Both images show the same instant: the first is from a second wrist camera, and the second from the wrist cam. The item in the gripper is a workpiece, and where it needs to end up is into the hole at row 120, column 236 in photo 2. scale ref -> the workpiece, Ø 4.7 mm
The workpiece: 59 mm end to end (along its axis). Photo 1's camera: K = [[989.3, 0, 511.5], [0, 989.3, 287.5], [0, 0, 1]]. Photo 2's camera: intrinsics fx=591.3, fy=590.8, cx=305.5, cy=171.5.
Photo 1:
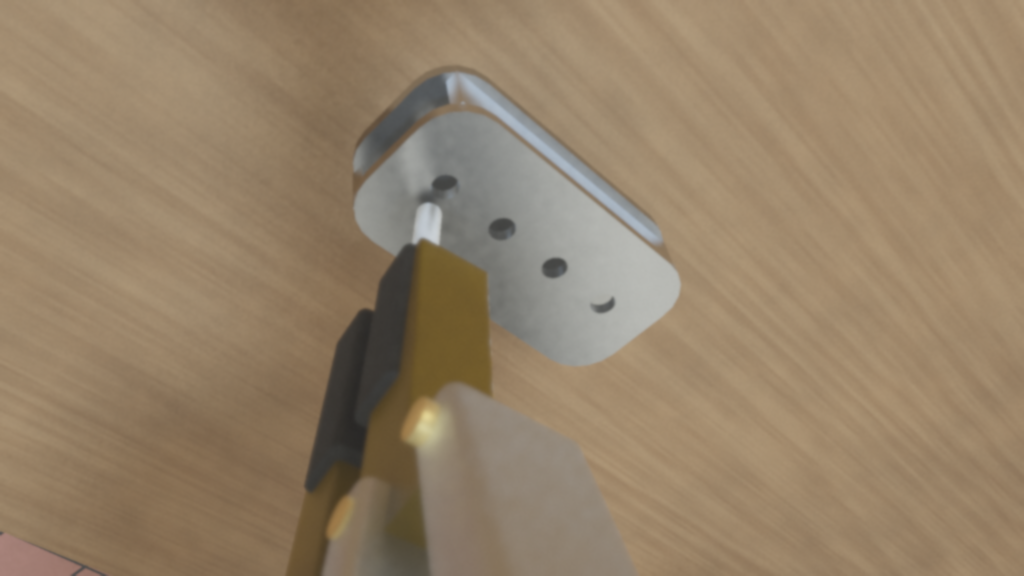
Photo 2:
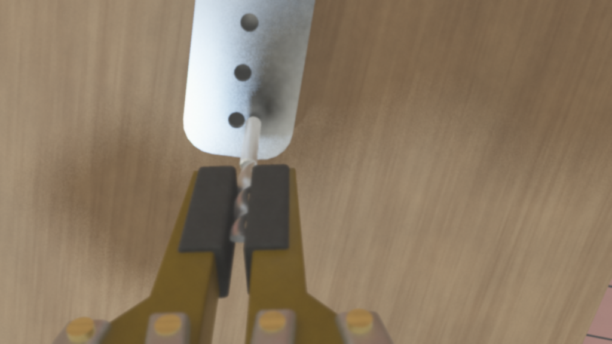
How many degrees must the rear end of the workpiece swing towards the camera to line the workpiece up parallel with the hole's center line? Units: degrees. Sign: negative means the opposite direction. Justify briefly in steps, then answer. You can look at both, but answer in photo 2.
If it were straight, the workpiece would be seen about 16° from end-on
It's seen about 27° from end-on
Its rear end leans 27 - 16 = 11° farther from the camera, so its leading end points closer to the camera
So: 11

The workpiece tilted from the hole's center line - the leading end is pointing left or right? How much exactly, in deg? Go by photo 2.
2° right

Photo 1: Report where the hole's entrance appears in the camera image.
(445, 187)

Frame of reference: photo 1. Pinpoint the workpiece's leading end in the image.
(429, 213)

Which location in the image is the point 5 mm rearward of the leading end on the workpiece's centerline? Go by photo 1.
(427, 225)

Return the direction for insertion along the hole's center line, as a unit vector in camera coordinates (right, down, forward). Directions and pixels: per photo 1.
[-0.13, -0.64, 0.76]

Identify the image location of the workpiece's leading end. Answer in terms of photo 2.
(253, 122)

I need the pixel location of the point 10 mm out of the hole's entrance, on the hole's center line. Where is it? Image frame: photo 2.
(235, 129)

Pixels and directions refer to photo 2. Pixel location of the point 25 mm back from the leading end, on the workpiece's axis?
(248, 163)

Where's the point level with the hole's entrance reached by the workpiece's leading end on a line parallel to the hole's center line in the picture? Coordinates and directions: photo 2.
(253, 120)

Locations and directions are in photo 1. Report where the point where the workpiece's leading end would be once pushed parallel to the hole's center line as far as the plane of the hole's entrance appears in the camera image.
(428, 206)
